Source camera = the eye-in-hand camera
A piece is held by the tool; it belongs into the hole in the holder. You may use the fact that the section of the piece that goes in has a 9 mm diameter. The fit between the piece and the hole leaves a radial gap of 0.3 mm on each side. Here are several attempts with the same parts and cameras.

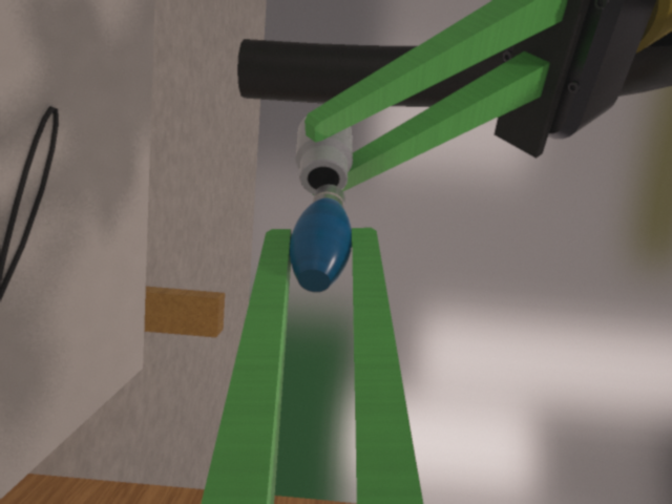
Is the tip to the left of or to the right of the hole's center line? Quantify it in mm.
right, 2.0 mm
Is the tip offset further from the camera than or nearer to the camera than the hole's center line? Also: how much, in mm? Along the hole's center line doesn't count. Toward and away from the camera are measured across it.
further, 0.9 mm
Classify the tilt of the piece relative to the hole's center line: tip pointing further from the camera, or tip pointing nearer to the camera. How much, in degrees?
further, 5°
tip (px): [330, 196]
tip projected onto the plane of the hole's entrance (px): [330, 181]

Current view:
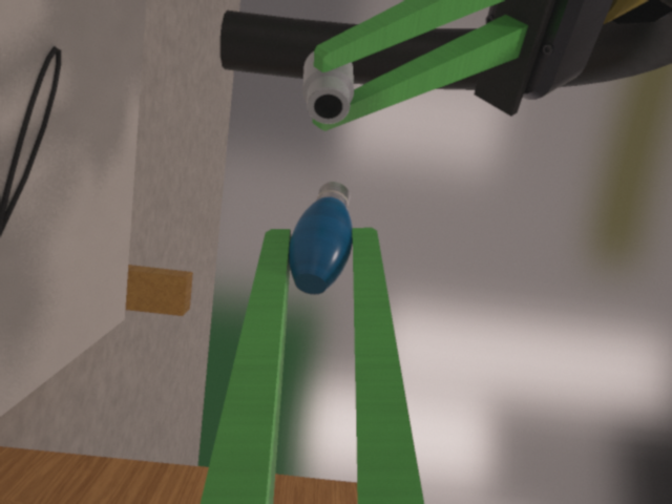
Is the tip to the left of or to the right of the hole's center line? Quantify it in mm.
right, 1.9 mm
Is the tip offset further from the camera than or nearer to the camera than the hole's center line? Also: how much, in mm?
further, 1.8 mm
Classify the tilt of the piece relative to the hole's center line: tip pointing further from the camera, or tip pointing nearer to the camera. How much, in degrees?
further, 1°
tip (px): [334, 193]
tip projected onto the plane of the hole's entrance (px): [334, 111]

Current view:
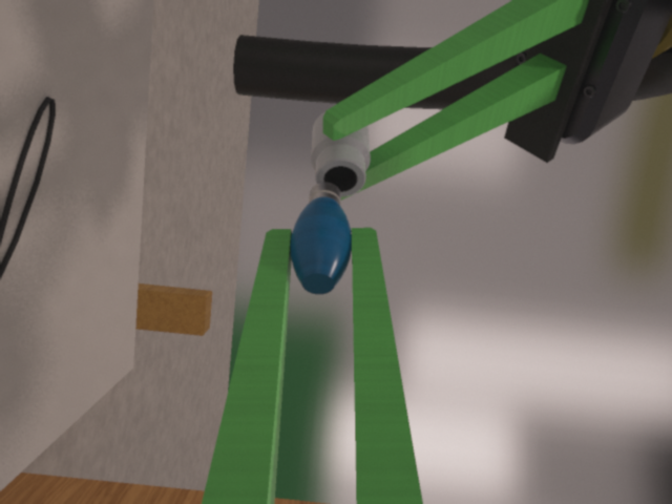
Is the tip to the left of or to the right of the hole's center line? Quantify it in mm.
left, 4.3 mm
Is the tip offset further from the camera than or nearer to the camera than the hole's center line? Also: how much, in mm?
further, 4.4 mm
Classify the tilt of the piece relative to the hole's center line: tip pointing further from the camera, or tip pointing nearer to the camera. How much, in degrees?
further, 1°
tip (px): [325, 193]
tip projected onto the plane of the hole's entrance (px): [325, 190]

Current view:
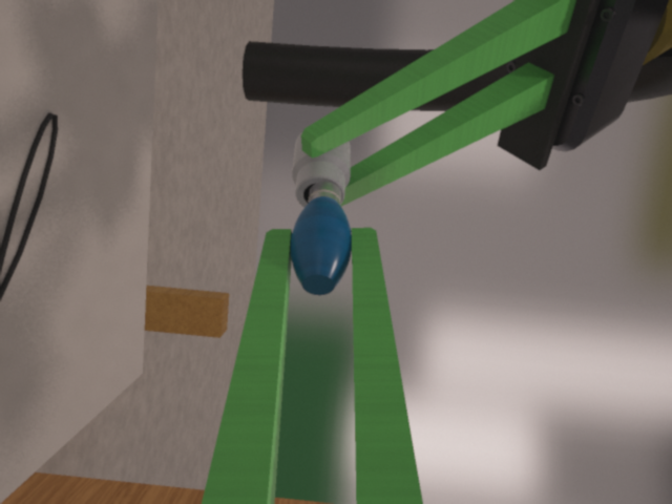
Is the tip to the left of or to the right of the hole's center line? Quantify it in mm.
right, 1.5 mm
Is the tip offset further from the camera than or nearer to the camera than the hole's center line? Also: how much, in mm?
nearer, 1.4 mm
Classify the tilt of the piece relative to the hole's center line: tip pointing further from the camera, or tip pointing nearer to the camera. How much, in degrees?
0°
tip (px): [325, 192]
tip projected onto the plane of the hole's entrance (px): [325, 192]

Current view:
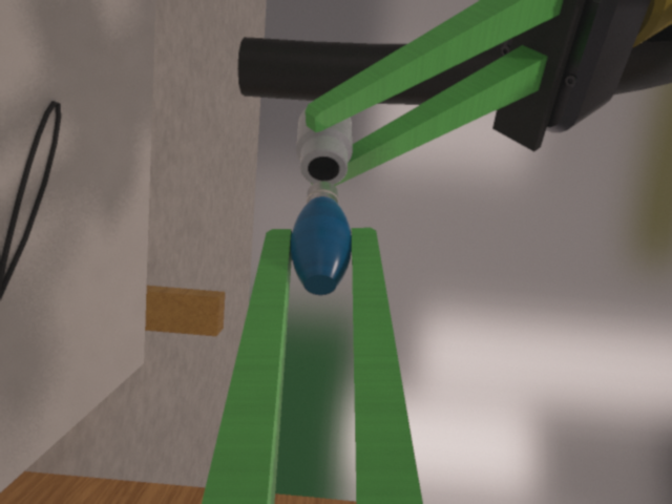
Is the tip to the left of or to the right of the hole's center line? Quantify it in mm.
0.0 mm
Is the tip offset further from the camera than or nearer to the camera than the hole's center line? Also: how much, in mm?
0.0 mm
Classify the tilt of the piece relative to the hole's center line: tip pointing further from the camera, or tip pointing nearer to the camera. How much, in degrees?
0°
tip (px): [323, 192]
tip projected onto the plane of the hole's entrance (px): [323, 169]

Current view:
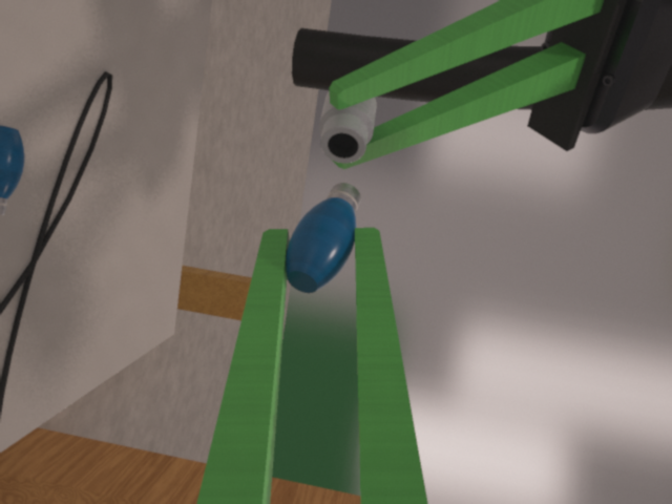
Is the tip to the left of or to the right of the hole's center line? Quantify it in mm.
right, 3.5 mm
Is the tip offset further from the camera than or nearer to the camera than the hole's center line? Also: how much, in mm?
further, 0.7 mm
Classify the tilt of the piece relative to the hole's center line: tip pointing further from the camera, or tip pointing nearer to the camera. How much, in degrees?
nearer, 2°
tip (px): [346, 194]
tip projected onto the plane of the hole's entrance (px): [353, 149]

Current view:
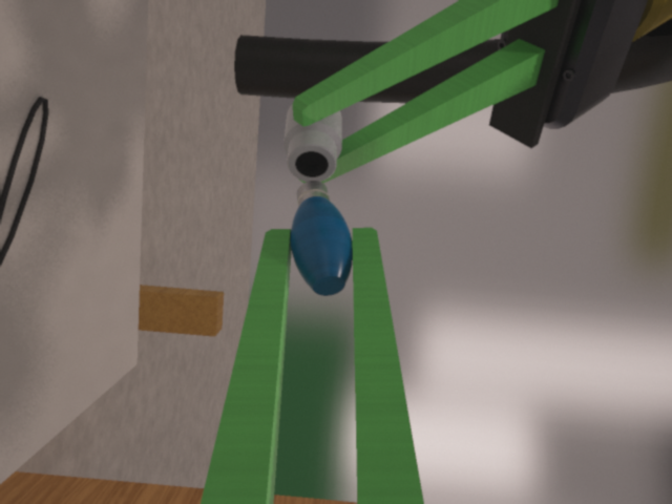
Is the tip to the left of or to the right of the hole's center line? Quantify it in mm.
right, 0.5 mm
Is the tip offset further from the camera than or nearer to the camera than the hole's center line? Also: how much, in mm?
further, 4.1 mm
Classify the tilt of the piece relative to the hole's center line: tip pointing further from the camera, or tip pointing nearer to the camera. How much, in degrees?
nearer, 1°
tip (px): [312, 191]
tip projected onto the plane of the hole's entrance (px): [313, 175]

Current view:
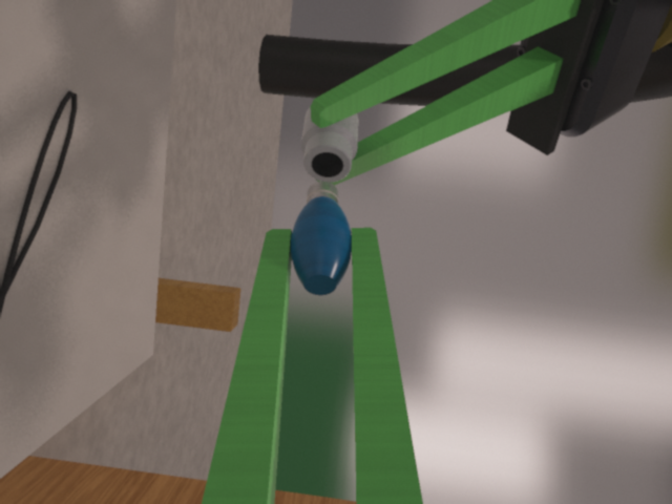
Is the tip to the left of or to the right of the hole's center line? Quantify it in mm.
left, 0.5 mm
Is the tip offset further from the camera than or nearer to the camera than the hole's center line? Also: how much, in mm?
further, 1.4 mm
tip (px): [323, 192]
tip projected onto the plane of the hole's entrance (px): [325, 168]
